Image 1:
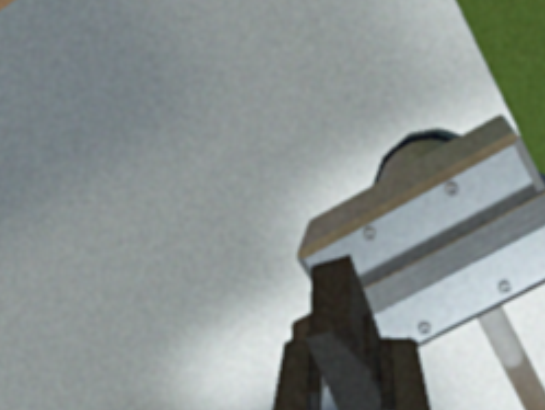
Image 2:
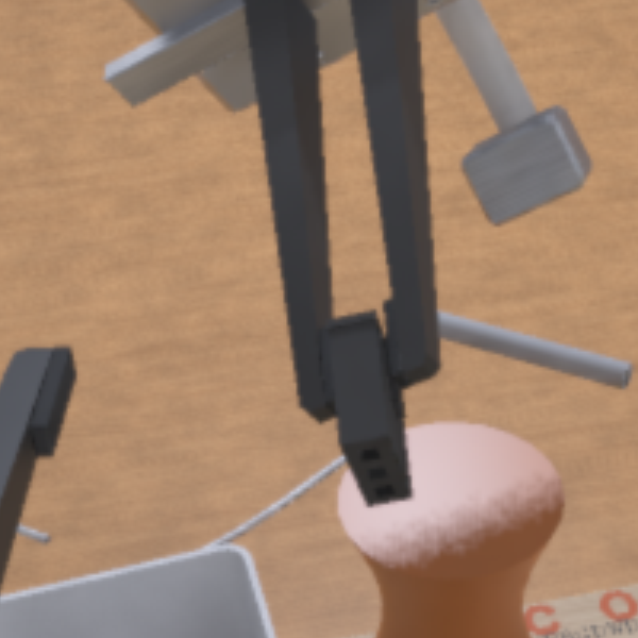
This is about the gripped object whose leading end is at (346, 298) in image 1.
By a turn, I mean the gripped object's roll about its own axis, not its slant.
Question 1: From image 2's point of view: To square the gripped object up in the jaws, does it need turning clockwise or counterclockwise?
counterclockwise

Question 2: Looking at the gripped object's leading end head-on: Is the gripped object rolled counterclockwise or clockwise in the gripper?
clockwise

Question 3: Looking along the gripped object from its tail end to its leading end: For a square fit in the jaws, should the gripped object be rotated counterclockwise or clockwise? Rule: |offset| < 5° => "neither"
clockwise
